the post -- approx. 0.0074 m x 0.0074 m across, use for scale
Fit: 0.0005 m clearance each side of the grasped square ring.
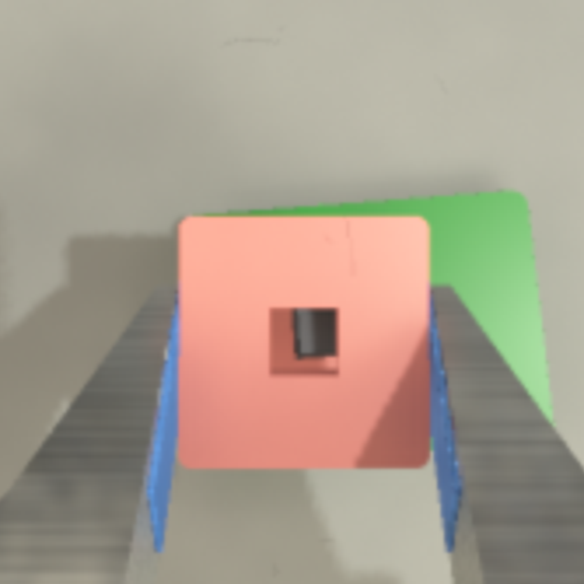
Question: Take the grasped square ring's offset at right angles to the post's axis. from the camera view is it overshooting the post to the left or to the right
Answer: to the left
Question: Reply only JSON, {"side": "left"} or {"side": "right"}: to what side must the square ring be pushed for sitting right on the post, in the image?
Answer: {"side": "right"}
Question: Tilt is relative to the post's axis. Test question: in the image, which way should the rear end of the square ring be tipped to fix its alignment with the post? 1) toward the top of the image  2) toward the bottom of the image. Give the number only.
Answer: 1
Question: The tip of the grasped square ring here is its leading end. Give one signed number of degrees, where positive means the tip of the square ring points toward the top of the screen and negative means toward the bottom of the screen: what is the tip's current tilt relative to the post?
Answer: 7.3
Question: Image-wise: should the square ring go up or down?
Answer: Up
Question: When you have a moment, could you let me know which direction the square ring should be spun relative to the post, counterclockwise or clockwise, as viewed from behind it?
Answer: Counterclockwise
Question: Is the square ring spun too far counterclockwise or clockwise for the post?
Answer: Clockwise
